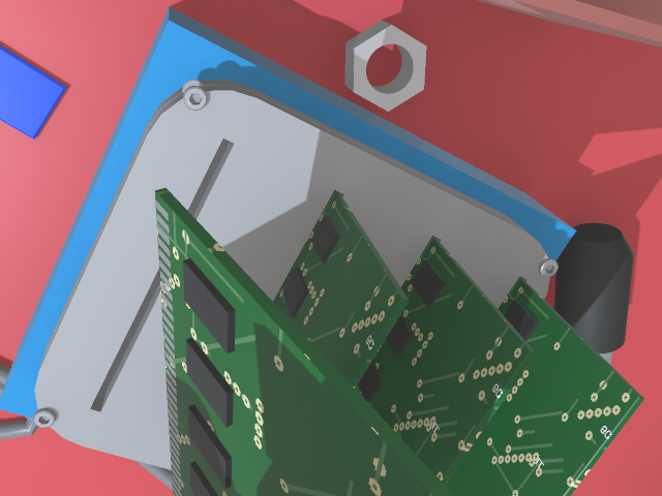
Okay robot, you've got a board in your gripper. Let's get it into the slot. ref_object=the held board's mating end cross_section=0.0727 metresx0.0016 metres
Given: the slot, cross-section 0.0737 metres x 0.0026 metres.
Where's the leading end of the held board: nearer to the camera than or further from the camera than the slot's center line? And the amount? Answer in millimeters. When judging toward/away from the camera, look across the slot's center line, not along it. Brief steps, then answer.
Leading end at [170, 376], slot at [157, 284]
Gap along the axis ≈ 46.3 mm
Pushed straight in, it lands at [170, 258]
Its miss has a component of 25.8 px nearer to the camera
Scale that way ≈ 4.02 px/mm
Offset = 25.8 / 4.02 = 6.4 mm
Answer: Nearer, 6.4 mm
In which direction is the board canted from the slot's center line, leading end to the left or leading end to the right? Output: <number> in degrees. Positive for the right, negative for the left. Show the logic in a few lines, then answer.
Leading end at [170, 376]
20 mm back along its center line: [231, 464]
If it were straight, that would be at [169, 458]
The difference has a component of 63.4 px to the right
At about 7.15 px/mm, that's 63.4 / 7.15 = 8.9 mm
Its back end leans asin(8.9 / 20) = 26° that way, so its leading end points to the left
Answer: -26
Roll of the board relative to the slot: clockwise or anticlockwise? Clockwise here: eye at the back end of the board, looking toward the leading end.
Anticlockwise
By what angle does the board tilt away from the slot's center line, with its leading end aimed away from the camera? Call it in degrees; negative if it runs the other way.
-12
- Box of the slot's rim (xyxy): [90, 140, 233, 410]
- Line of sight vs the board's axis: 52°
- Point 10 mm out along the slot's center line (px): [157, 305]
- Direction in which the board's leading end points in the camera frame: [-0.59, -0.53, 0.61]
